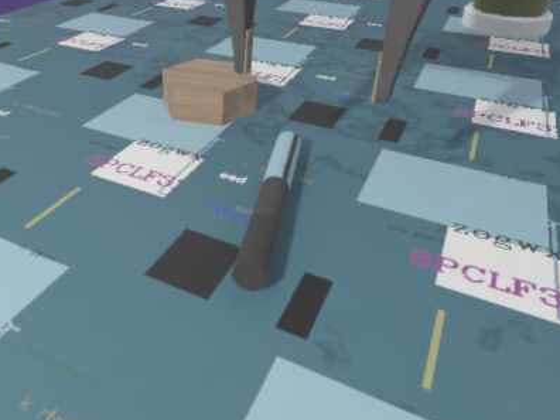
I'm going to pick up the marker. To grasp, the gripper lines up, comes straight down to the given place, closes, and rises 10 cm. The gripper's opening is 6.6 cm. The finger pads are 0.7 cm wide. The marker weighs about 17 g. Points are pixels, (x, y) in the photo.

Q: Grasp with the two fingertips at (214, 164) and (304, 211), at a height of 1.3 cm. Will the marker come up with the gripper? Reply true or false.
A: false
